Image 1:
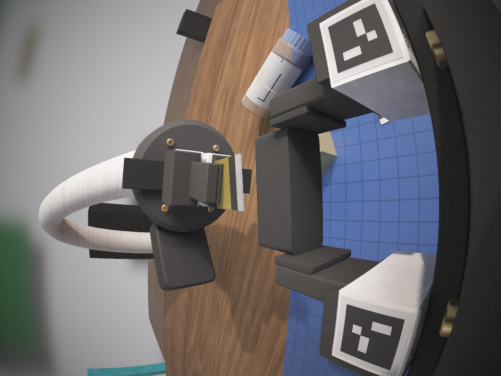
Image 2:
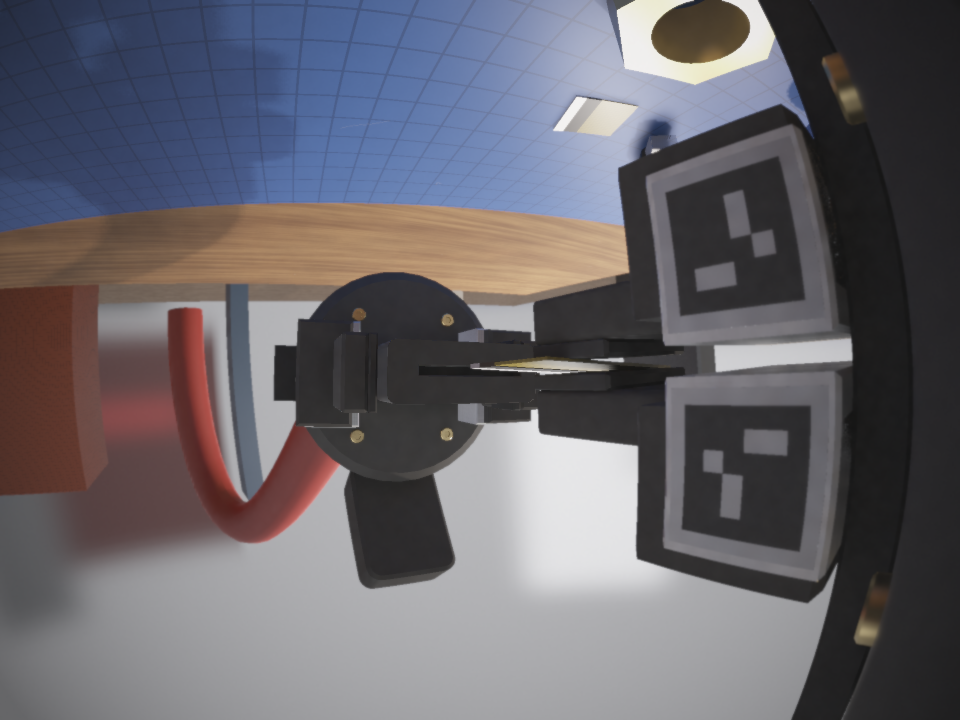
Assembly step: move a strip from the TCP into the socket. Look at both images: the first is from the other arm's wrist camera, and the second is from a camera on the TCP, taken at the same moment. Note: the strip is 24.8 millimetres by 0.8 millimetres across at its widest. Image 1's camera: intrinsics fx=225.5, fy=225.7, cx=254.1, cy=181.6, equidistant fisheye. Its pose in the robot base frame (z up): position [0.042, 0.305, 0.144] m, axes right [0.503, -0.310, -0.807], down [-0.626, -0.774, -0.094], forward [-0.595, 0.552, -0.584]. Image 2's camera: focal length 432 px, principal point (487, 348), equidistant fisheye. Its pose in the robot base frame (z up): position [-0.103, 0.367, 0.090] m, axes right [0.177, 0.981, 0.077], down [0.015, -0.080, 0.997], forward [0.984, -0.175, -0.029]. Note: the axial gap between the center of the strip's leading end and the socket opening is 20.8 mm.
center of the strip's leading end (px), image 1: (241, 182)
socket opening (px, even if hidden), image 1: (273, 187)
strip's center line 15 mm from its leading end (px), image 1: (225, 183)
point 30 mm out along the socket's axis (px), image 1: (231, 189)
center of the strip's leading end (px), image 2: (528, 369)
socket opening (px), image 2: (472, 371)
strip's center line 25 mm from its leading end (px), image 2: (614, 363)
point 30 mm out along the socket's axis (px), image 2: (541, 366)
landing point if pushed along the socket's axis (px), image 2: (483, 372)
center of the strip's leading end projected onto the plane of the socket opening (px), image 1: (273, 178)

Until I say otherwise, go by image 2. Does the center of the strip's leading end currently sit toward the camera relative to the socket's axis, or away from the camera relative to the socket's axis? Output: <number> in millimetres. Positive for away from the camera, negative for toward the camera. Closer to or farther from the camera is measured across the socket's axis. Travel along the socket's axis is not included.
3

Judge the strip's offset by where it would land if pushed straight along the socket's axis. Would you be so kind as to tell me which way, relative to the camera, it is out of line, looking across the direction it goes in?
Away from the camera

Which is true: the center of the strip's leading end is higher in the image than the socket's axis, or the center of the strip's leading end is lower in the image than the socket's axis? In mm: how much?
0 mm

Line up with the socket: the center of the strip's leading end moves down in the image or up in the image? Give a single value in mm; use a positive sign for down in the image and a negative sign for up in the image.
0

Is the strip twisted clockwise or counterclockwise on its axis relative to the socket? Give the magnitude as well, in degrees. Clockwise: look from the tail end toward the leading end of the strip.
clockwise, 1.9°

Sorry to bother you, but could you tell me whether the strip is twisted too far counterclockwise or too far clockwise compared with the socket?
Clockwise

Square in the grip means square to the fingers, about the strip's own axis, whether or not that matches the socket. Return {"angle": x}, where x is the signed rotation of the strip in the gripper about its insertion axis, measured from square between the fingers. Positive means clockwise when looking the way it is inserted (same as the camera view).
{"angle": 5.0}

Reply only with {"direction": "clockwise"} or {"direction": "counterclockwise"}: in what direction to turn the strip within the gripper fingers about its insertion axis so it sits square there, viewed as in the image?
{"direction": "counterclockwise"}

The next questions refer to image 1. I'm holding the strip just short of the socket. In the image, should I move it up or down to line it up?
down
